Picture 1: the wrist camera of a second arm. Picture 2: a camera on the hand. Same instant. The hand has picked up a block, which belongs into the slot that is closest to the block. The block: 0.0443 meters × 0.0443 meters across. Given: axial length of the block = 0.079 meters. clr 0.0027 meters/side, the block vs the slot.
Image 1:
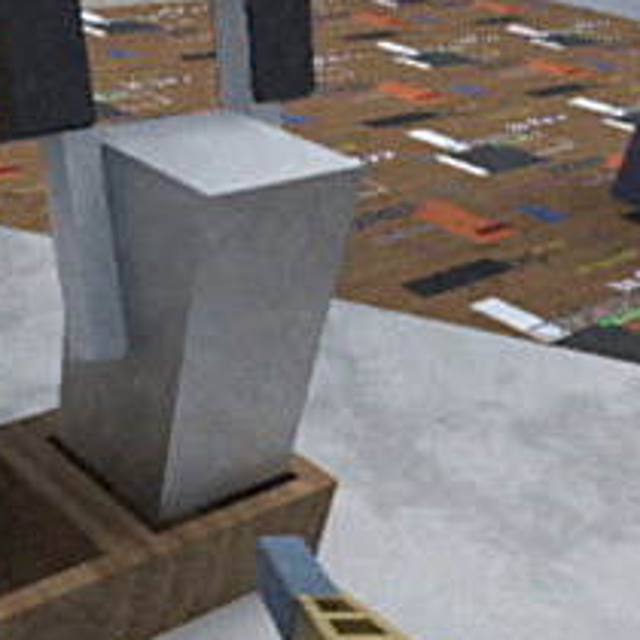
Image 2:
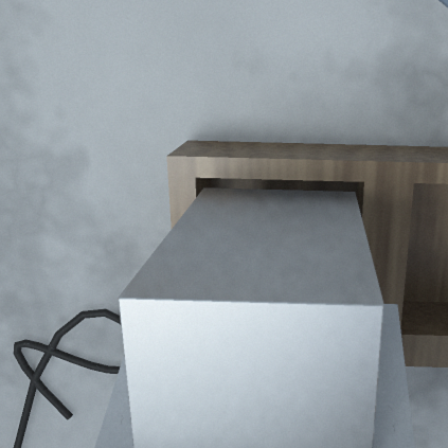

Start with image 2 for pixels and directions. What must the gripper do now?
It's lined up and straight, so guide it straight in.

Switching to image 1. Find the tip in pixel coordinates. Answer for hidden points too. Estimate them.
(170, 454)

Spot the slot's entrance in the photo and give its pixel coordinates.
(170, 457)

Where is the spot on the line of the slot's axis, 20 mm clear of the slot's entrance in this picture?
(180, 392)

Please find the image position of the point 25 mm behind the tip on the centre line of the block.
(183, 371)

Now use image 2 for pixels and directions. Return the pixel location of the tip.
(278, 260)

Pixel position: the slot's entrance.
(279, 259)

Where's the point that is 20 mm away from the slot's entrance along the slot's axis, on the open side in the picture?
(274, 284)

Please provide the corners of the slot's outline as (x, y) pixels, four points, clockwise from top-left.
(195, 177), (364, 181), (355, 333), (202, 328)

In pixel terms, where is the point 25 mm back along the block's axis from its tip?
(273, 292)

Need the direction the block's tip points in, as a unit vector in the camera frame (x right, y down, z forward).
[0.02, -0.36, 0.93]

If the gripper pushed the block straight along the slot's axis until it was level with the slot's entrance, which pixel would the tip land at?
(279, 259)

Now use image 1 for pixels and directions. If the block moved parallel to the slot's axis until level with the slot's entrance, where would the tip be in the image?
(170, 457)
